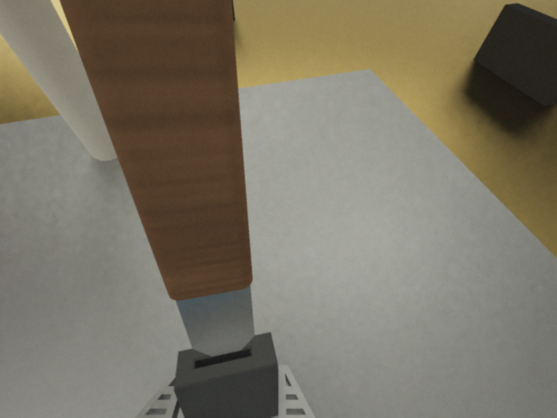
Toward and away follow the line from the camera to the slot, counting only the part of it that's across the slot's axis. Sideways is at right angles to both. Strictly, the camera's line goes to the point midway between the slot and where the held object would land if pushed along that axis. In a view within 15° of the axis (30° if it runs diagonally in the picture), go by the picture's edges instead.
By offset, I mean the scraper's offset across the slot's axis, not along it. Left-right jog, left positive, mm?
1.6 mm

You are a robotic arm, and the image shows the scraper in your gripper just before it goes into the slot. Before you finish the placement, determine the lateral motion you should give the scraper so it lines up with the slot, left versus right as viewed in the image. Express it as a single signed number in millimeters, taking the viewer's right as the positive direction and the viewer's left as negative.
-1.6 mm

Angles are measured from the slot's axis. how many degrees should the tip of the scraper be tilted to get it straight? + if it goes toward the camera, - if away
+5°

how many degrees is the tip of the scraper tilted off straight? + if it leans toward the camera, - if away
-5°

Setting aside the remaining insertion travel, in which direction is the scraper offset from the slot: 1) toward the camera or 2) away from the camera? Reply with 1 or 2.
1

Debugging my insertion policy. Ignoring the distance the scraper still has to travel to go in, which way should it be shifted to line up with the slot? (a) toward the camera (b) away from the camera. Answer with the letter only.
b

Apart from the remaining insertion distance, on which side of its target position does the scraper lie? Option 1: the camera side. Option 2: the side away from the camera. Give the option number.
1
